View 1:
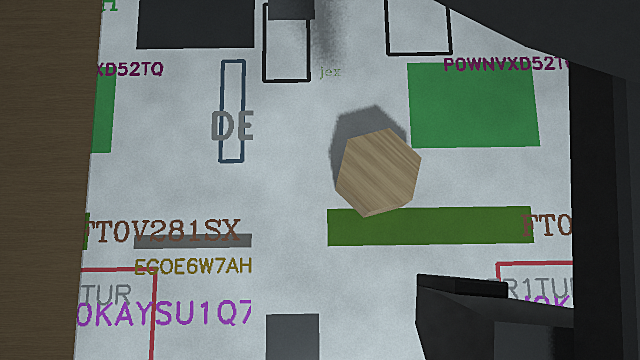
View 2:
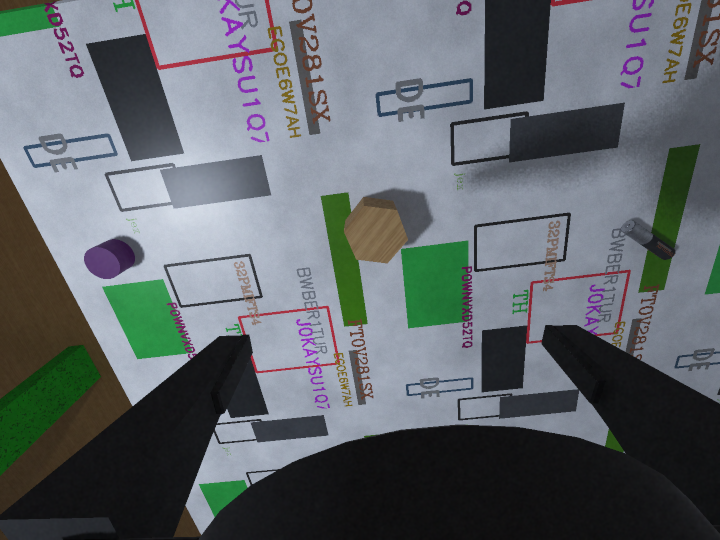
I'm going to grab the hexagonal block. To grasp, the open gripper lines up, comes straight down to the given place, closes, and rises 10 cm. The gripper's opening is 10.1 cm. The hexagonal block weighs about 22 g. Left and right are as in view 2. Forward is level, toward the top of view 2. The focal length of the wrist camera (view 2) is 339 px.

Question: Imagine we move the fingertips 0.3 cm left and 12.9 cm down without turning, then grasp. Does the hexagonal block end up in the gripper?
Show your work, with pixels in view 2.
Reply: Open fingertips: [301, 233] and [446, 228]
Their height above the table: 2.2 cm
Way in: clear.
The fingers overlap it by 0.7 cm from their tips.
Width at the pads: 4.2 cm
Once gripped, the pads press on it about 10° from head-on.
Weight: about 22 g
Center of mass: [375, 229], 0.1 cm horizontally from the middle of where it's gripped
The pads can hold that.
Answer: Yes.

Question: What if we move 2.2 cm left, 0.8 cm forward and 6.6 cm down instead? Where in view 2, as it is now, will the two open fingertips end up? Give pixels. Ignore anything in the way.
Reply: [245, 254] and [440, 247]

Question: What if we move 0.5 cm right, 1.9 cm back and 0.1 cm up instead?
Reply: [271, 388] and [546, 380]

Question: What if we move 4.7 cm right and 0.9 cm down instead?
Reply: [385, 329] and [659, 320]

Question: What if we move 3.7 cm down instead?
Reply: [275, 293] and [501, 286]

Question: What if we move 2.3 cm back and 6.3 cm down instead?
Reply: [290, 309] and [476, 303]

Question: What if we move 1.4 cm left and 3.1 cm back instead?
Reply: [225, 409] and [488, 402]

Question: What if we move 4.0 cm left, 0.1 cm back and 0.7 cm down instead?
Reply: [150, 333] and [423, 324]

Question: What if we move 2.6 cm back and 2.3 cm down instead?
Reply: [274, 361] and [503, 354]
